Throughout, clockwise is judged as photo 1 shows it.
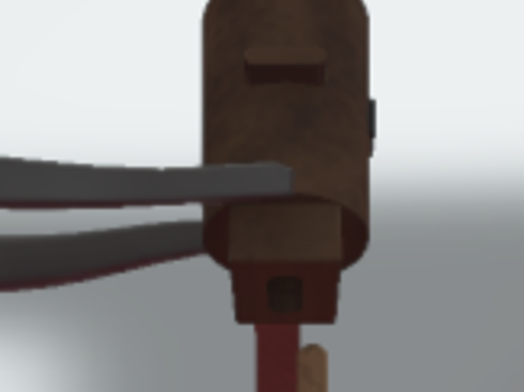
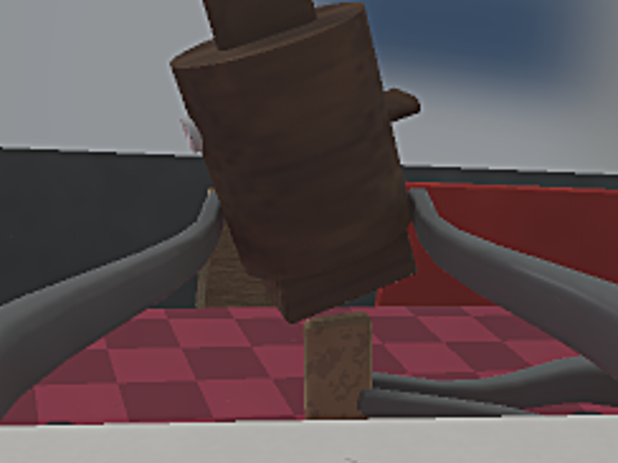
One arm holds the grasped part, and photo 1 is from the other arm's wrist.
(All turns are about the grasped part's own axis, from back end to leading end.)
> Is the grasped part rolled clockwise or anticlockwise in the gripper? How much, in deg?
Clockwise, 18°
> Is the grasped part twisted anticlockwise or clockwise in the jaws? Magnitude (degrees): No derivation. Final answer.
Clockwise, 18°
